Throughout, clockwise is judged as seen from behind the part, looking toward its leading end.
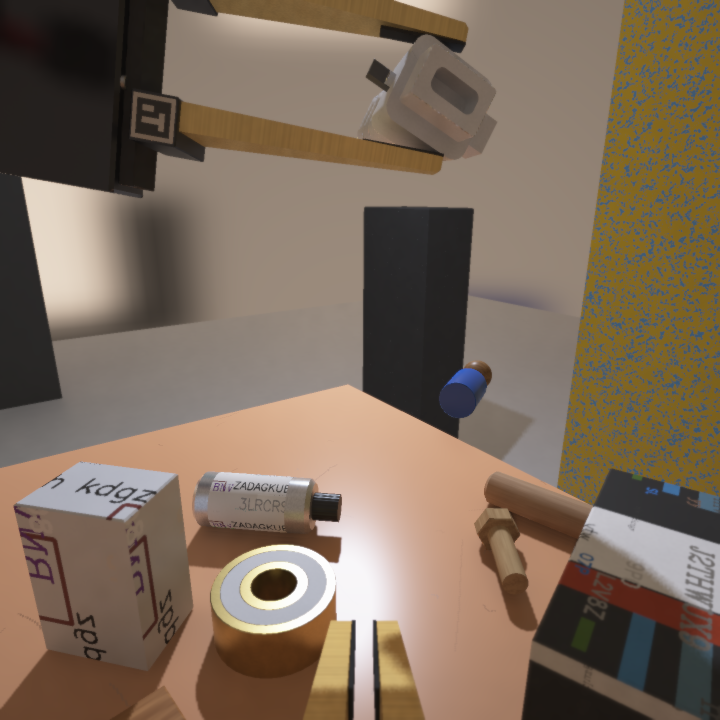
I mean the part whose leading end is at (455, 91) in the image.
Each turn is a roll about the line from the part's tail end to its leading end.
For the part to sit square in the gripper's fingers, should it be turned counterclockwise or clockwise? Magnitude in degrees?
clockwise, 18°
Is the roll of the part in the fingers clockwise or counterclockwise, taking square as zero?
counterclockwise
